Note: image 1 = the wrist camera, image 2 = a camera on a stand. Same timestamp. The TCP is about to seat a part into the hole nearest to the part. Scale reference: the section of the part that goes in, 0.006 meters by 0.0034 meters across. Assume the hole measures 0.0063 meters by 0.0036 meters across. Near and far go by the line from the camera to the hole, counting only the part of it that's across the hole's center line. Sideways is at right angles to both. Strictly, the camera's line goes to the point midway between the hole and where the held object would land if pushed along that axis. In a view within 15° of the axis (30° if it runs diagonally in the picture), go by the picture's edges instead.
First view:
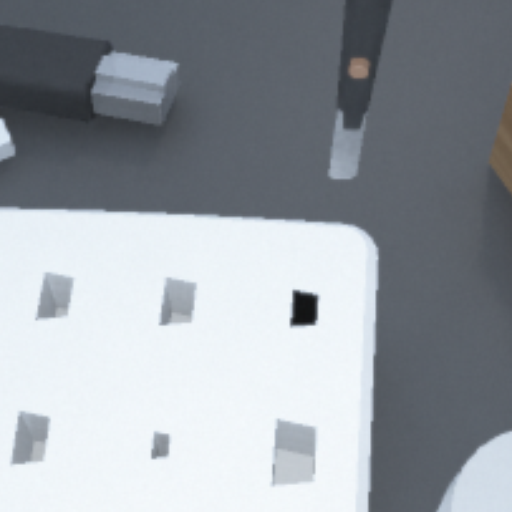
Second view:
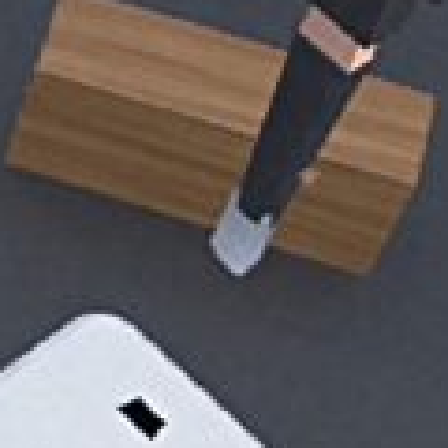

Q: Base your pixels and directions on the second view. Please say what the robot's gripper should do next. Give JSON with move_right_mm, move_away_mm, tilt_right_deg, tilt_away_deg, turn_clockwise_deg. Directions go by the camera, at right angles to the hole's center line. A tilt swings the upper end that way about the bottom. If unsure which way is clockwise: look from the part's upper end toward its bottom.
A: {"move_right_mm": -1.9, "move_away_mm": -3.2, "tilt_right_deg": 0, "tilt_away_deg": -1, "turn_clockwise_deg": -2}
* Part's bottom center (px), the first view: [342, 169]
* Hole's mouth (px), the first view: [304, 308]
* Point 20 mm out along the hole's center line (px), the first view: [308, 237]
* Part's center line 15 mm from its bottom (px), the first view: [354, 90]
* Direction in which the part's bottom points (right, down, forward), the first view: [-0.14, 0.36, 0.92]
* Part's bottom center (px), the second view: [232, 261]
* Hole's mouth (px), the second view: [143, 417]
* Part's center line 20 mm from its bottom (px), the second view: [275, 169]
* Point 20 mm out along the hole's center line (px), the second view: [178, 341]
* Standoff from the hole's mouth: 36.8 mm
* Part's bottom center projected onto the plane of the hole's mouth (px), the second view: [164, 405]
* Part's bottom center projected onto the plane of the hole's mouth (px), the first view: [328, 313]

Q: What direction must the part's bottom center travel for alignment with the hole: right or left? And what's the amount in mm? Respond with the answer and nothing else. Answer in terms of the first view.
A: 3.7 mm left

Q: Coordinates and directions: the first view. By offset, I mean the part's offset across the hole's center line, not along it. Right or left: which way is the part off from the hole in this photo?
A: It's off to the right.
